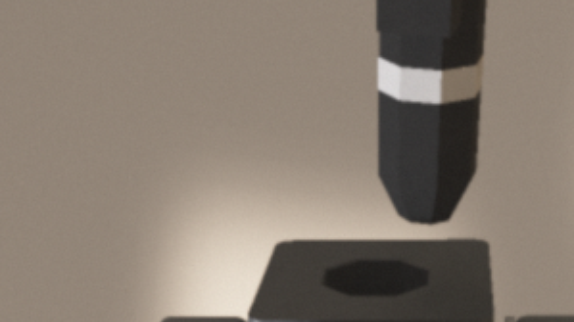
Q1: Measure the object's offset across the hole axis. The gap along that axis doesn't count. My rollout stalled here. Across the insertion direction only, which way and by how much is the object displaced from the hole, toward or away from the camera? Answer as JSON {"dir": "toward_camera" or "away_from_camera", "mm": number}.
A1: {"dir": "away_from_camera", "mm": 2.4}

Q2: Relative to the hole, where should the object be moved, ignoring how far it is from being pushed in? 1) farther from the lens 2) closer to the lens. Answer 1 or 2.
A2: 2

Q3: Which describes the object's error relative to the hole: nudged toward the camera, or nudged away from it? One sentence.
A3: It's nudged away from the camera.

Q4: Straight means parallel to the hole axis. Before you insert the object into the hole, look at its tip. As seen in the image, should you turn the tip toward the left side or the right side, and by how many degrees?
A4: The right side, 2 degrees

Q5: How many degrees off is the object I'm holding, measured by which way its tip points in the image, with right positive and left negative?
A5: -2°

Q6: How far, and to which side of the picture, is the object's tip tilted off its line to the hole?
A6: 2° to the left

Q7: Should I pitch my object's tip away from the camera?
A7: No.

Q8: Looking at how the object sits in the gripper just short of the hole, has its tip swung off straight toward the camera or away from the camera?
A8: Its tip has swung 5° away from the camera.

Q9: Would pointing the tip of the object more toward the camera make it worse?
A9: No

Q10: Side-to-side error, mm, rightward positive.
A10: 4.6 mm
